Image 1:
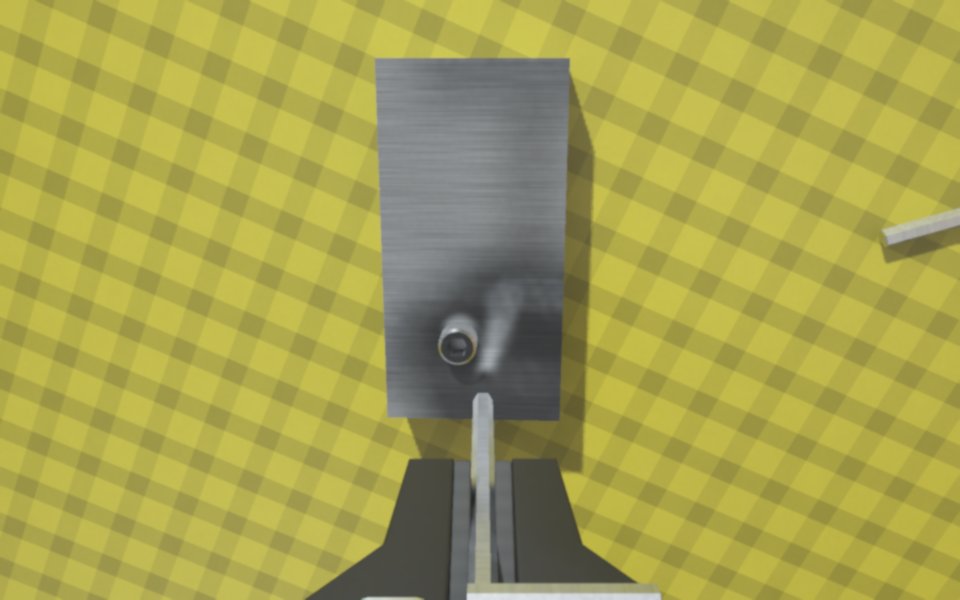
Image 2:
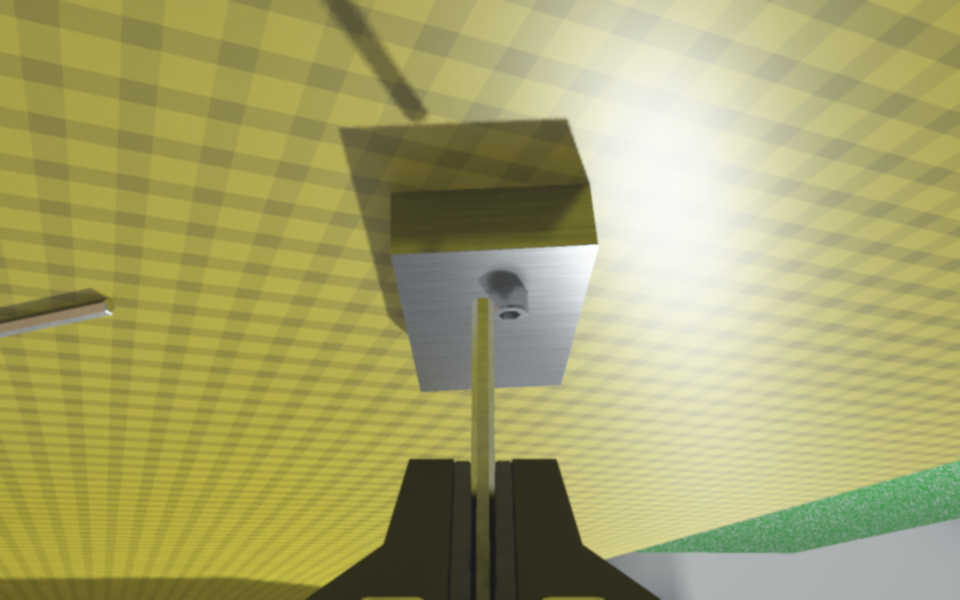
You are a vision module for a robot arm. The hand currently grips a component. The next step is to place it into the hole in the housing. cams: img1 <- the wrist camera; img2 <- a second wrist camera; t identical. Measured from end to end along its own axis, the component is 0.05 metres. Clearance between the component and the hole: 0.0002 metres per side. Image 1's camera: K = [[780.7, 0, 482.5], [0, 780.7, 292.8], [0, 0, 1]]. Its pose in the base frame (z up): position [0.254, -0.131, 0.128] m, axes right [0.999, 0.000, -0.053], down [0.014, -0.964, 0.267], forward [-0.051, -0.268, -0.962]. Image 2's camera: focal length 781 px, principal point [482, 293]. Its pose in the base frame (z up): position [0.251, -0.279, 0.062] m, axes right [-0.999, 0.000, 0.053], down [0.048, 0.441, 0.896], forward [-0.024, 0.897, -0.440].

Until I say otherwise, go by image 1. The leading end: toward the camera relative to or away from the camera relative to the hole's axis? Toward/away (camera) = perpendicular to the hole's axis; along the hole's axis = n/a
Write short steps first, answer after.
Image 1: leading end at [482, 400], hole at [457, 347]
Image 2: leading end at [482, 300], hole at [509, 315]
Let g be the gap along the axis, d the offset away from image 1's camera, and s the offset to the right in image 1
s ≈ 5.5 mm
In image 1 it looks 7.0 mm out along the axis: 0.34 g + 0.94 d - 0.06 s = 7.0
In image 2 it looks -2.3 mm out along the axis: 0.91 g - 0.4 d - 0.1 s = -2.3
Solving: g = 1.3 mm, d = 7.3 mm
Answer: away

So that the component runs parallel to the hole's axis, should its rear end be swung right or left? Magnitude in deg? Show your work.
Leading end at [482, 400]
30 mm back along its center line: [482, 500]
If it were straight, that would be at [469, 499]
The difference has a component of 13.2 px right
At about 8.35 px/mm, that's 13.2 / 8.35 = 1.6 mm
Its rear end leans asin(1.6 / 30) = 3° that way, so its leading end points left
Answer: 3° left
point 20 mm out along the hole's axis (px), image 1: [444, 398]
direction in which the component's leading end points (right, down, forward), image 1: [0.00, -0.27, 0.96]
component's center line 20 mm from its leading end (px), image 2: [482, 440]
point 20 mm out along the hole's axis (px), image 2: [519, 446]
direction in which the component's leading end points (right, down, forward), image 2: [0.00, -0.90, 0.44]
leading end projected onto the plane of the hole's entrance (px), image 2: [482, 292]
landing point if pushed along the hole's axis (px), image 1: [483, 396]

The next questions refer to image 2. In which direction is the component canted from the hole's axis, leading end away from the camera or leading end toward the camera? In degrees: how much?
0°
